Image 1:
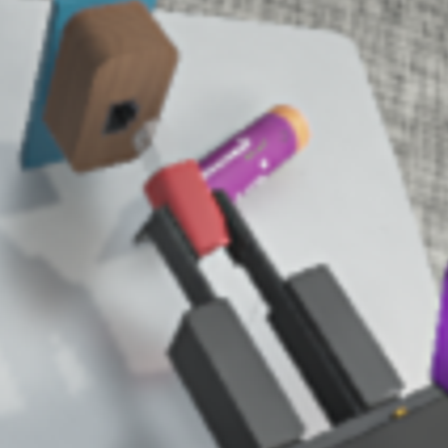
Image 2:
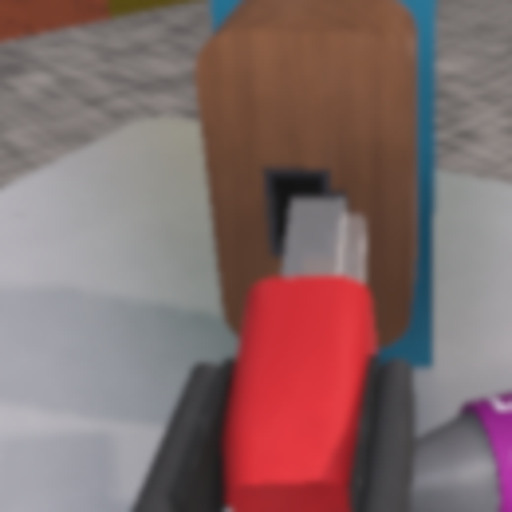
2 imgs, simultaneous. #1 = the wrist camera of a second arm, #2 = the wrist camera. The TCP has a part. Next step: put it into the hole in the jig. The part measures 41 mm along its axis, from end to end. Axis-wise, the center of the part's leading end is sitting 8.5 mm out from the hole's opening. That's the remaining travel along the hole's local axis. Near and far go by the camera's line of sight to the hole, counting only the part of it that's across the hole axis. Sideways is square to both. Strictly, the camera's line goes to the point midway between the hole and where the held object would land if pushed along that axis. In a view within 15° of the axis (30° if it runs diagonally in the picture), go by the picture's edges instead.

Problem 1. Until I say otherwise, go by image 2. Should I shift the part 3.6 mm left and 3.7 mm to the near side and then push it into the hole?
Not yet. That move goes the wrong way. Tilt the part's back end 7° left and 16° to the near side, pivoting on its leading end. Twist it 2° clockwise, as seen from its back end. Move the part 3.6 mm left and 3.7 mm to the far side. Then push it straight in.
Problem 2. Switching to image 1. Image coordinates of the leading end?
[146, 128]
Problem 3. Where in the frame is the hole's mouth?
[118, 117]
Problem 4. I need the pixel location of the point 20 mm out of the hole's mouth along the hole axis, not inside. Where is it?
[149, 165]
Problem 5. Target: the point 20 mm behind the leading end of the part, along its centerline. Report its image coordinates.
[174, 188]
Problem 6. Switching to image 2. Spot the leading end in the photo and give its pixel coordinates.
[323, 228]
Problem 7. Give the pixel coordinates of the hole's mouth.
[299, 213]
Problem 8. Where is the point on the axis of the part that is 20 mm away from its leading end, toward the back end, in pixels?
[310, 349]
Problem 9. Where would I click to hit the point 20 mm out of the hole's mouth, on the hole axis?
[274, 289]
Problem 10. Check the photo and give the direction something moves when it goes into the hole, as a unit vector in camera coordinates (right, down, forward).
[-0.03, -0.47, 0.88]
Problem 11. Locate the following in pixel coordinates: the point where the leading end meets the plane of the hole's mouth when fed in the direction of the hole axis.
[331, 199]
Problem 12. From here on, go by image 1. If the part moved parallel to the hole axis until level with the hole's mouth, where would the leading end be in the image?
[133, 108]
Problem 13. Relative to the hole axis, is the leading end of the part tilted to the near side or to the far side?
Near side
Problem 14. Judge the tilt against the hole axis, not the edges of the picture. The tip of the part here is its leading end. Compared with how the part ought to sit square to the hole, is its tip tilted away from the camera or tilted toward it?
Toward it
